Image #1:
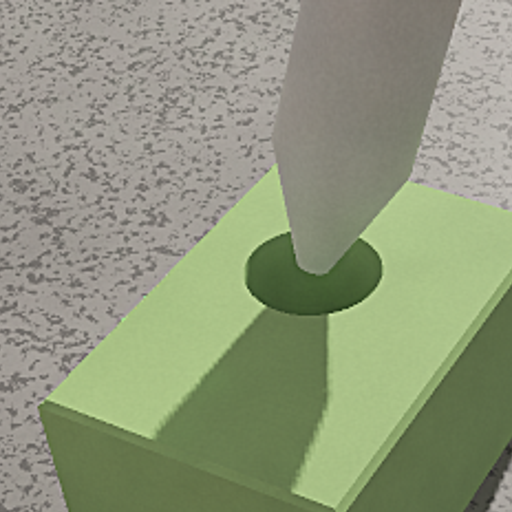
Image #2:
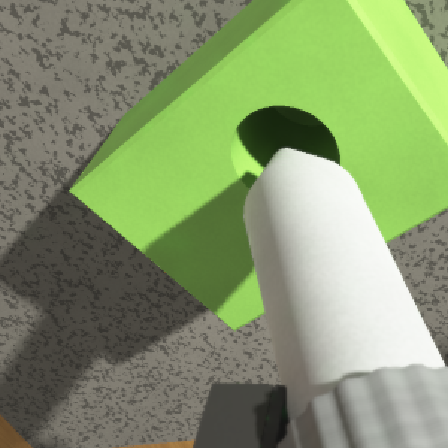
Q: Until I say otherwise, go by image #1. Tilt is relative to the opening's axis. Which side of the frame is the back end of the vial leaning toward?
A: Right

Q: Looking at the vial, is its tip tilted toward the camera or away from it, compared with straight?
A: toward

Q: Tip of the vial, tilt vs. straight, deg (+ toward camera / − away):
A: 7°

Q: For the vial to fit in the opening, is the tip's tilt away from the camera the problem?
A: No
